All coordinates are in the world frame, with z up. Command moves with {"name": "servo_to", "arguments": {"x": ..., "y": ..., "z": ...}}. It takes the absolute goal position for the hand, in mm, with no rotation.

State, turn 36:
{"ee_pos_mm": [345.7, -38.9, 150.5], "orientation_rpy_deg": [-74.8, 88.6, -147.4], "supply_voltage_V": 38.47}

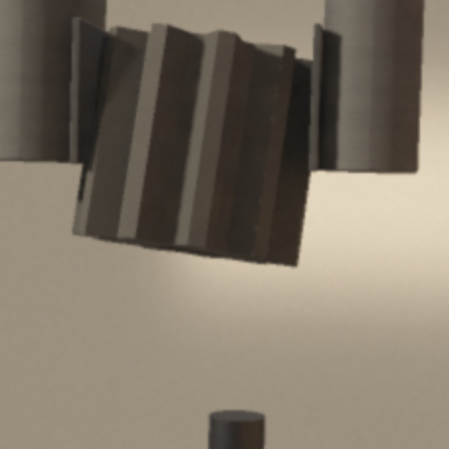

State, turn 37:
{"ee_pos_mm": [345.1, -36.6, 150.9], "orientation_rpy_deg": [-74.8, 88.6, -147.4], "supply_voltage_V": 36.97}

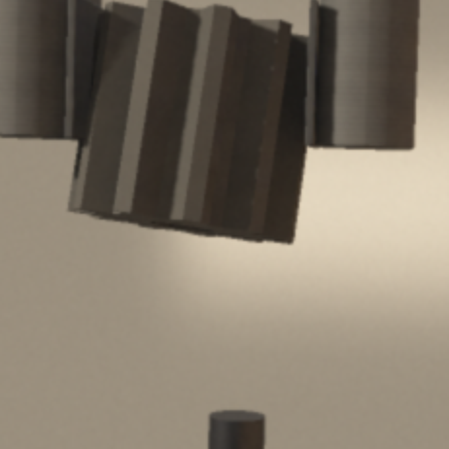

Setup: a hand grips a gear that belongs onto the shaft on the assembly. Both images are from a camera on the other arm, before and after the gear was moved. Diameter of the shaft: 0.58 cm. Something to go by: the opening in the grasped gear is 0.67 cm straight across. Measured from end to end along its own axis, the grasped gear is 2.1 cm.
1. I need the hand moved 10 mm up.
{"name": "servo_to", "arguments": {"x": 345.1, "y": -36.6, "z": 160.9}}
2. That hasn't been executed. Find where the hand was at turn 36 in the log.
[345.7, -38.9, 150.5]
